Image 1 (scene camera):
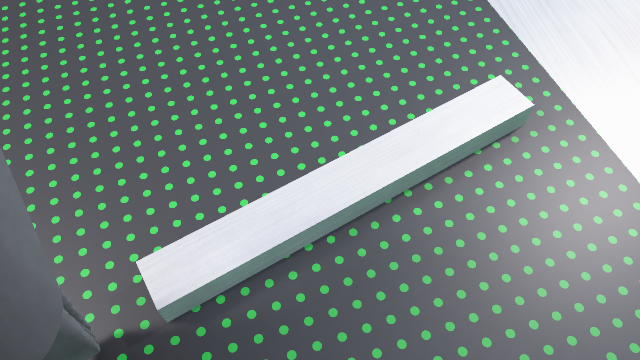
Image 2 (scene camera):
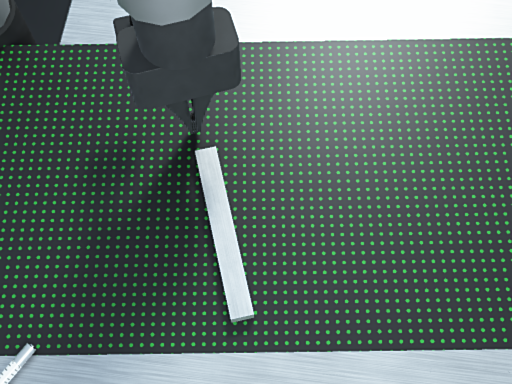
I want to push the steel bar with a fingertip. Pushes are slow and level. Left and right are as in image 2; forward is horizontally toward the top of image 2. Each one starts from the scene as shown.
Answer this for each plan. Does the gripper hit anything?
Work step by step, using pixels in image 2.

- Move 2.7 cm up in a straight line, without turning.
Path of the gripper's tip: (194, 129) to (192, 116)
Height above the table: 0.7 cm to 3.4 cm
Nothing is in the way.
Answer: No.

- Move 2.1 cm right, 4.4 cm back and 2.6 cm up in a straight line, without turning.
Path of the gripper's tip: (194, 129) to (211, 155)
Height above the table: 0.7 cm to 3.2 cm
Nothing is in the way.
Answer: No.
